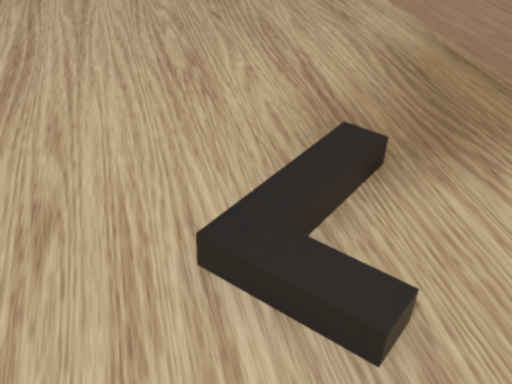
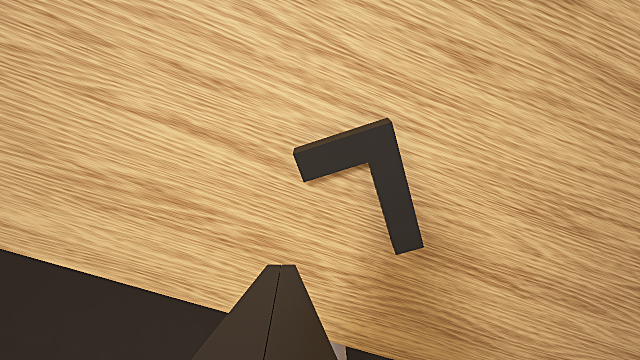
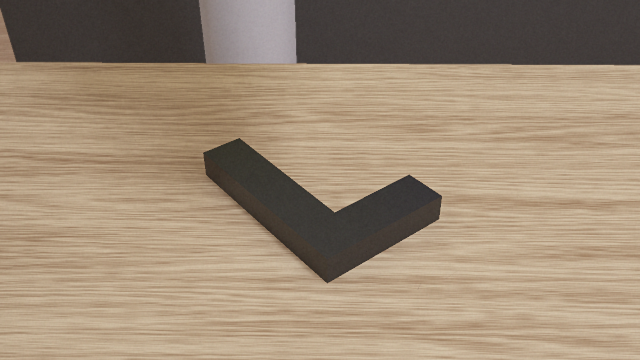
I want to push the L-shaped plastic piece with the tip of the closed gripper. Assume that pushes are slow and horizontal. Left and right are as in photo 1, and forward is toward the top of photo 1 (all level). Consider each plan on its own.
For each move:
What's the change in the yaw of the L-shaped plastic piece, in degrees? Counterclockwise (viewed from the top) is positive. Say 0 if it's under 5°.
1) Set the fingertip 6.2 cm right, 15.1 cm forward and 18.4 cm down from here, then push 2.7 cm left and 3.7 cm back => 0
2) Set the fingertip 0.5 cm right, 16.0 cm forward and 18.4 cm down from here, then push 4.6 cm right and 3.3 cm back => -20
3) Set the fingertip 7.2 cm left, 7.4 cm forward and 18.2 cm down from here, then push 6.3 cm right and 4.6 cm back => 31
